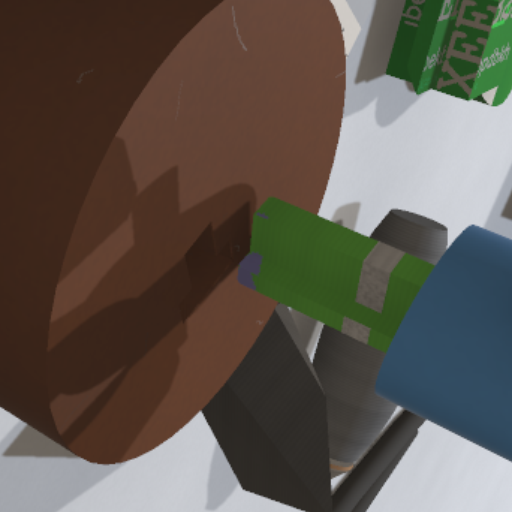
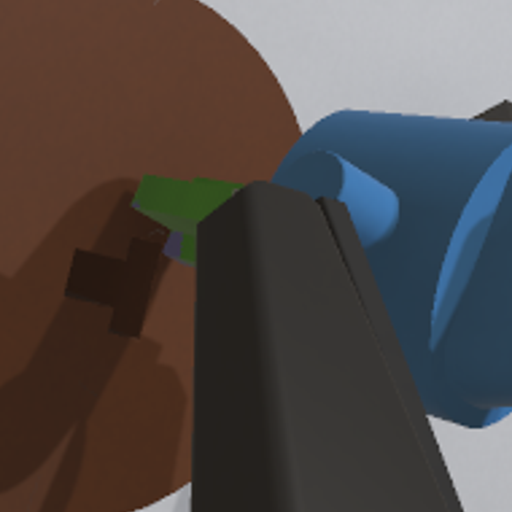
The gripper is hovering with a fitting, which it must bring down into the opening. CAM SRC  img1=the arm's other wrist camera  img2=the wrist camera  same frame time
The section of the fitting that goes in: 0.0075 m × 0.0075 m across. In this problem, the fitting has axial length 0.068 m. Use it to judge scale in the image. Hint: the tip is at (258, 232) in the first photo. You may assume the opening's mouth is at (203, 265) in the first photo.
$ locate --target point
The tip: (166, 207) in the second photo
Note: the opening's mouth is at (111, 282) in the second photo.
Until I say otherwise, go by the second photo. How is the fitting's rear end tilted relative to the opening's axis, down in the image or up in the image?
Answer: Up
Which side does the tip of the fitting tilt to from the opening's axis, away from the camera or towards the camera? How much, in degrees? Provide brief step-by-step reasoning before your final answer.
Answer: Tip at (166, 207)
30 mm back along its center line: (466, 266)
If it were straight, that would be at (445, 274)
The difference has a component of 19.6 px away from the camera
At about 11.47 px/mm, that's 19.6 / 11.47 = 1.7 mm
Its rear end leans asin(1.7 / 30) = 3° that way, so its tip points towards the camera
Answer: 3° towards
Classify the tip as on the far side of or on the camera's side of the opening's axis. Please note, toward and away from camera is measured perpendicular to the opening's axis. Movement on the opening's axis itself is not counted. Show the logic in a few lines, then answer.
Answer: The second photo: tip at (166, 207), opening at (111, 282)
The first photo: tip at (258, 232), opening at (203, 265)
Let g be the gap along the axis, d the offset away from the second photo's camera, and s the offset downward in the second photo
s ≈ -7.6 mm
In the second photo it looks 2.5 mm out along the axis: 0.59 g + 0.81 d + 0.04 s = 2.5
In the first photo it looks 3.4 mm out along the axis: 0.92 g + 0.35 d - 0.2 s = 3.4
Solving: g = 1.0 mm, d = 2.7 mm
Answer: Far side
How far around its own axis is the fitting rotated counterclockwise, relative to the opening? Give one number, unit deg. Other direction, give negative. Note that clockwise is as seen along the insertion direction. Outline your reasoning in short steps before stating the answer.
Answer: Across its tip, its midline runs from (149, 246) to (182, 168)
Matched to the opening, that would run from (156, 249) to (175, 165)
So it's rolled about 12° clockwise
Answer: -12
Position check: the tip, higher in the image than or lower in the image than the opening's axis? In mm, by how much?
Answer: 7.6 mm higher
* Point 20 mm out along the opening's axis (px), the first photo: (405, 361)
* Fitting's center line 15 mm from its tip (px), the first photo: (405, 297)
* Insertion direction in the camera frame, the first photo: [-0.74, -0.36, 0.57]
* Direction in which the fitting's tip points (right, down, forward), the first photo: [-0.77, -0.38, 0.52]
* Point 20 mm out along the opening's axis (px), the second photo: (270, 336)
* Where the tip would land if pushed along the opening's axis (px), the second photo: (159, 206)
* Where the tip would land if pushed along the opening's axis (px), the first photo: (249, 228)
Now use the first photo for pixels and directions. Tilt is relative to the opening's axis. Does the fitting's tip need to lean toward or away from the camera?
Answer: It needs to lean away from the camera.
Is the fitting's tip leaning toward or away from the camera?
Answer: It's leaning toward the camera.
